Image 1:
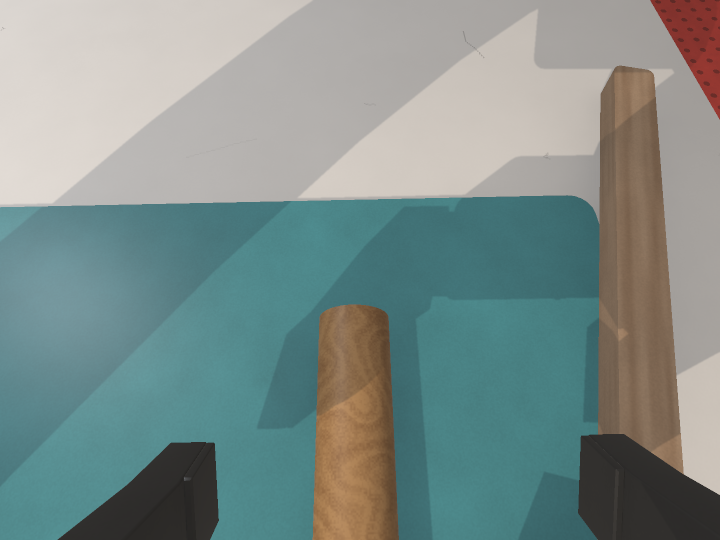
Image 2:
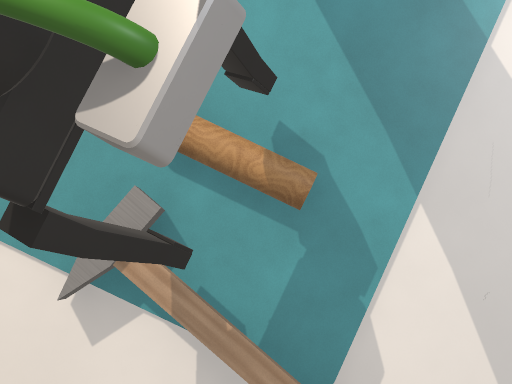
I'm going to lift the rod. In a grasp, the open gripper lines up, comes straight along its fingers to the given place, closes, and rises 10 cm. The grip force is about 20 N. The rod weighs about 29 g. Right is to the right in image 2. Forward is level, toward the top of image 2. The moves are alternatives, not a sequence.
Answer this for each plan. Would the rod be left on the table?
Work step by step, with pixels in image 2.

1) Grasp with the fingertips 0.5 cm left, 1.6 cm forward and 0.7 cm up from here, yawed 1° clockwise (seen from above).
Open fingertips: [168, 214] and [247, 62]
Their height above the table: 3.7 cm
Way in: clear.
Between the pads: nothing. They close 0.7 cm short of it.
Answer: Yes

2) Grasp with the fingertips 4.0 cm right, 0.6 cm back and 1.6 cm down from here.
Open fingertips: [250, 254] and [320, 107]
Their height above the table: 1.4 cm
Way in: clear.
The fingers overlap it by 2.1 cm from their tips.
Width at the pads: 2.4 cm
Once gripped, the pads press on it head-on.
Weight: about 29 g
Center of mass: [233, 155]
The pads can hold that.
Answer: No

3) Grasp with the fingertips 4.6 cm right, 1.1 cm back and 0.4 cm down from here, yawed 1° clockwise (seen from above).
Open fingertips: [259, 261] and [334, 112]
Their height above the table: 2.6 cm
Way in: clear.
The fingers overlap it by 0.6 cm from their tips.
They meet a corner or a slope.
That's too steep for friction to hold.
Answer: Yes

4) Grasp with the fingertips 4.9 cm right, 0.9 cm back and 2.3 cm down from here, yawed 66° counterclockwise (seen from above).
Open fingertips: [248, 125] and [353, 246]
Their height above the table: 0.7 cm
Way in: a finger hits the rod at [209, 141].
Answer: Yes
